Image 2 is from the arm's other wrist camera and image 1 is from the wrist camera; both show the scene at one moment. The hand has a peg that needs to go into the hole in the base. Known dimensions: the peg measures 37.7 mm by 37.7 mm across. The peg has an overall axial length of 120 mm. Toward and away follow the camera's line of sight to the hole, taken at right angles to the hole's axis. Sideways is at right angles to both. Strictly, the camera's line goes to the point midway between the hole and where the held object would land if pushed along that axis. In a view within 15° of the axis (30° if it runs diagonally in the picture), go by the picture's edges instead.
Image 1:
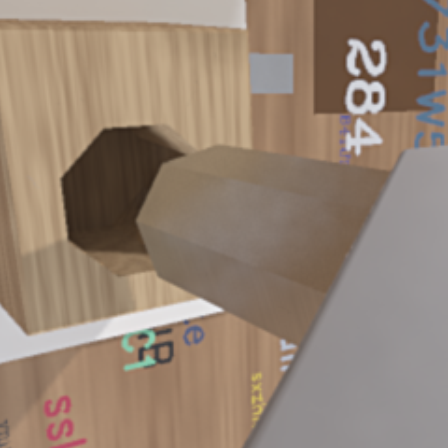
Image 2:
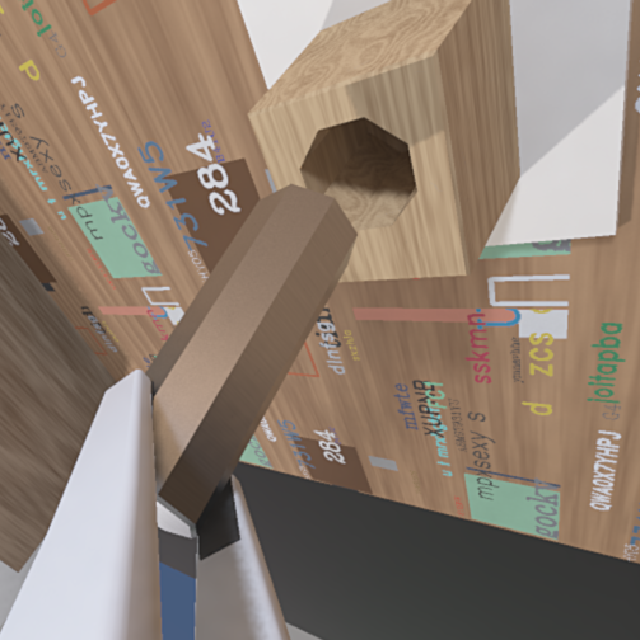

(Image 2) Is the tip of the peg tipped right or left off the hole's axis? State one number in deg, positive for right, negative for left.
-3

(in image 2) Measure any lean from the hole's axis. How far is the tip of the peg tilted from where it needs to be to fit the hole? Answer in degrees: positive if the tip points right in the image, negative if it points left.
-3°

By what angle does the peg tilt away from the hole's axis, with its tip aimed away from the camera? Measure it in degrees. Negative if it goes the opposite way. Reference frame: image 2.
-3

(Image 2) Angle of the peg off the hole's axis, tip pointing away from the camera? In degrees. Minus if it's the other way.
-3

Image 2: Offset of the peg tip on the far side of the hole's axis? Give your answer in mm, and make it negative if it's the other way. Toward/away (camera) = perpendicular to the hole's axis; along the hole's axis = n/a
4.7

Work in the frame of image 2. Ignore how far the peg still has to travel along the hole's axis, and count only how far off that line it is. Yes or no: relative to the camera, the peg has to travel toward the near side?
Yes
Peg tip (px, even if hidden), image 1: (212, 221)
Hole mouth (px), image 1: (143, 200)
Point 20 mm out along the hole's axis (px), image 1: (171, 215)
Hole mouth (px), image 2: (355, 179)
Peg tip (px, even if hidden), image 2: (305, 231)
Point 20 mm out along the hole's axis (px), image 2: (333, 212)
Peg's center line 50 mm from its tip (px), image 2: (243, 332)
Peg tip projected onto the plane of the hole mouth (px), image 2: (339, 182)
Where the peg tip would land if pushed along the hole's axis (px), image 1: (165, 199)
